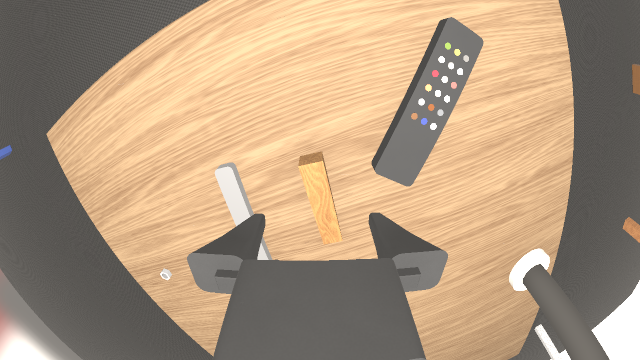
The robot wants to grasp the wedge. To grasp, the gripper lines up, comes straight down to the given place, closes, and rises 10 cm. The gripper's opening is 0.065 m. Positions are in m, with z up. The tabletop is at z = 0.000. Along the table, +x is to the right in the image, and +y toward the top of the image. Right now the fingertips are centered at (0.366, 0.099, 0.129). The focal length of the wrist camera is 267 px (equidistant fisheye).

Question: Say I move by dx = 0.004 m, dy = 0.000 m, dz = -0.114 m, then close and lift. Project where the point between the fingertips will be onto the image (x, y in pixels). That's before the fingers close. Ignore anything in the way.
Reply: (320, 157)

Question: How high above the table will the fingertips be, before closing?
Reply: 0.014 m

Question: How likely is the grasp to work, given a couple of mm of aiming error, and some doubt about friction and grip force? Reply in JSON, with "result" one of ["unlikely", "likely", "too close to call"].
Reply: {"result": "too close to call"}

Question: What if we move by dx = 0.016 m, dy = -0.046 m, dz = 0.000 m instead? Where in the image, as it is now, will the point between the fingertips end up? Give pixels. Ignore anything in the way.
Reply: (340, 272)

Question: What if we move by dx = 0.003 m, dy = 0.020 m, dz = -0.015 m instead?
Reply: (321, 180)

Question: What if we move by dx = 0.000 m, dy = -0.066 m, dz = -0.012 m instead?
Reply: (317, 279)

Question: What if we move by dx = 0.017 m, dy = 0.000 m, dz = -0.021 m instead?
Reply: (341, 202)

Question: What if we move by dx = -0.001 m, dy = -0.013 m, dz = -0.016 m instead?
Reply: (315, 222)

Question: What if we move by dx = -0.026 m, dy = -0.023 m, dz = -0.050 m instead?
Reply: (285, 209)

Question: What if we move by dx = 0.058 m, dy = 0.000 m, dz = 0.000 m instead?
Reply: (406, 217)

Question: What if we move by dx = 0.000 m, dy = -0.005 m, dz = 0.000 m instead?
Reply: (317, 226)
